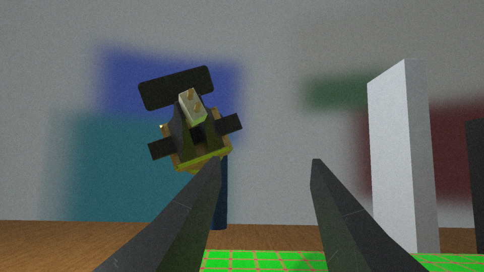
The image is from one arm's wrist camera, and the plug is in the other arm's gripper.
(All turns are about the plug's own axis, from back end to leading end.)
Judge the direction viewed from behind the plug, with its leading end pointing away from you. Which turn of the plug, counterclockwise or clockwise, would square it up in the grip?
Counterclockwise
